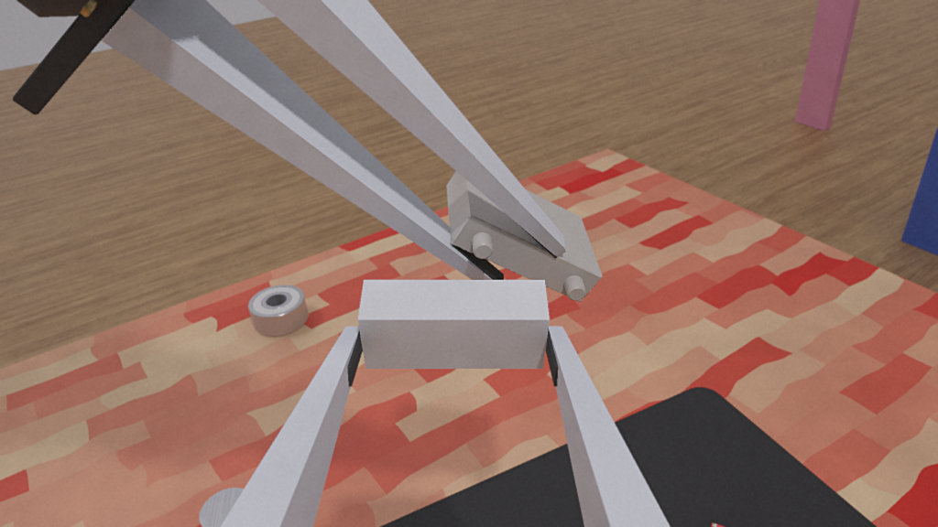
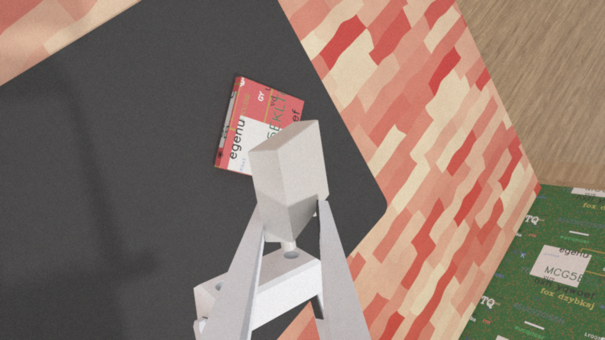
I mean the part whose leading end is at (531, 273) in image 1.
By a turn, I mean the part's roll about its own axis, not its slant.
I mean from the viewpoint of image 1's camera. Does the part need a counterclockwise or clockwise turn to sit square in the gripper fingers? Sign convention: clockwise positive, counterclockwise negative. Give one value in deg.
19
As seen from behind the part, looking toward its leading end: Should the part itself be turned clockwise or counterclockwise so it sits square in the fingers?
counterclockwise
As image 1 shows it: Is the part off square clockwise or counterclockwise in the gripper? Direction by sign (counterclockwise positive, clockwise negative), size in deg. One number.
19
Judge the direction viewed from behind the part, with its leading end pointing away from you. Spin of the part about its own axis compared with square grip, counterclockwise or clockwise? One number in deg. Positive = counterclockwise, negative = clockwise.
-19
